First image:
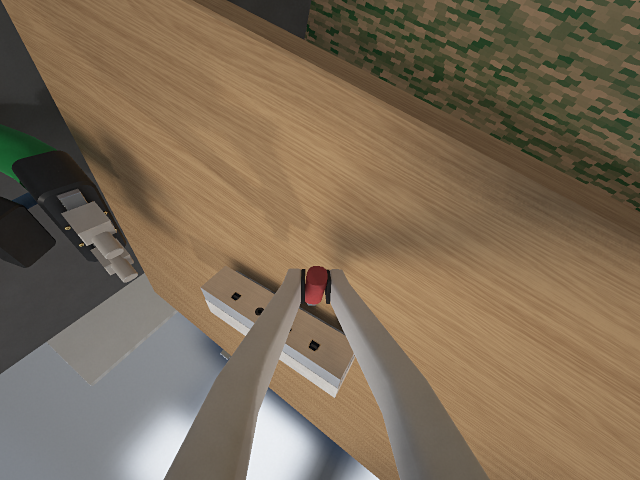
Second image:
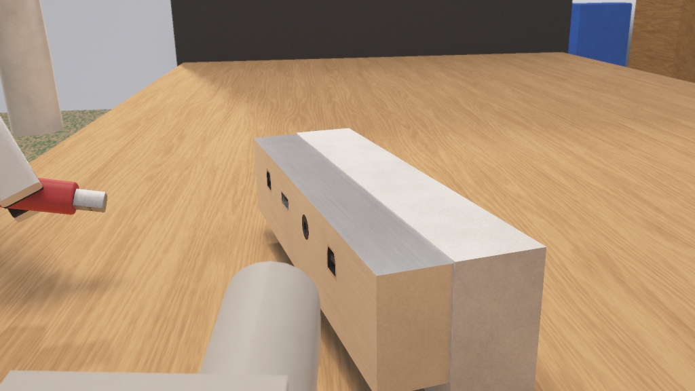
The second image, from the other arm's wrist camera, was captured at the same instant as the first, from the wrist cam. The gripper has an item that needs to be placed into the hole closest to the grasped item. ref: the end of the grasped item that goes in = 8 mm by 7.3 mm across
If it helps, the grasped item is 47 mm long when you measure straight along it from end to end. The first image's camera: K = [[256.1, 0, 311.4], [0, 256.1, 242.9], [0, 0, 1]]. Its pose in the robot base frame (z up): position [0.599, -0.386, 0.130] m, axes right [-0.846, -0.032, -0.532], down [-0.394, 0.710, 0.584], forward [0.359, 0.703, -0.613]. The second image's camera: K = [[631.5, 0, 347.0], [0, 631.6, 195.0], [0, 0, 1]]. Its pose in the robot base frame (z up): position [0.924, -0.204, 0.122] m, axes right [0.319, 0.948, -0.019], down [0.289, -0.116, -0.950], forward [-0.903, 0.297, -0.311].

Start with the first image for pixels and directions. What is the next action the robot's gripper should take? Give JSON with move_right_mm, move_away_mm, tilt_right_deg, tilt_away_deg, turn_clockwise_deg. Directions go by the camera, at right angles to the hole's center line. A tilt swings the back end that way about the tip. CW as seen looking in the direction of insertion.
{"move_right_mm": 4.5, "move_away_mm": -2.6, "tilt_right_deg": -3, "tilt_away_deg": 14, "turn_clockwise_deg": 32}
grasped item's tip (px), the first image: (311, 300)
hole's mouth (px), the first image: (313, 345)
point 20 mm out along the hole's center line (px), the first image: (314, 336)
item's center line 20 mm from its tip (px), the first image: (313, 291)
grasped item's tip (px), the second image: (105, 202)
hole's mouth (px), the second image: (268, 180)
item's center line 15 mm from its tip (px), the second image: (67, 197)
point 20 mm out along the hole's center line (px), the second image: (225, 184)
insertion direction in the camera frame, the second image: [0.95, -0.12, 0.30]
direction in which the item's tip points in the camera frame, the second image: [0.97, 0.12, 0.19]
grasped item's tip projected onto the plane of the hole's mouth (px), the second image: (271, 183)
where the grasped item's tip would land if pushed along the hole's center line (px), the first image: (309, 342)

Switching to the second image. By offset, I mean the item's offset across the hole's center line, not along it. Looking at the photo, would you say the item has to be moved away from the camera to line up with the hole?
Yes

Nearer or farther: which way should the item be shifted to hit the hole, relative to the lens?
Farther
